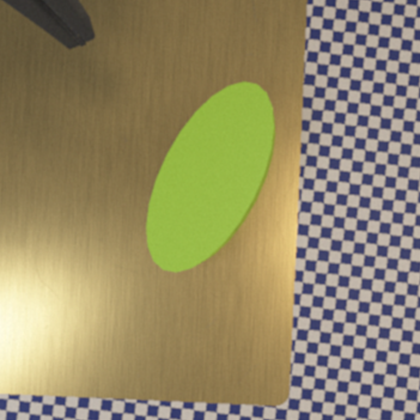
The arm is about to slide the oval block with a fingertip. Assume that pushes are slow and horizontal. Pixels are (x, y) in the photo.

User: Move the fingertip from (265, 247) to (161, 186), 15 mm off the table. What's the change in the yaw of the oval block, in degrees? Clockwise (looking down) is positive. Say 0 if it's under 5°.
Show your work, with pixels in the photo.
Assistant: In the photo, it goes mostly left.
The center of mass is at (213, 178).
The push's line passes below the center of mass.
Pushing left, below the center of mass, turns it clockwise.
Answer: 50
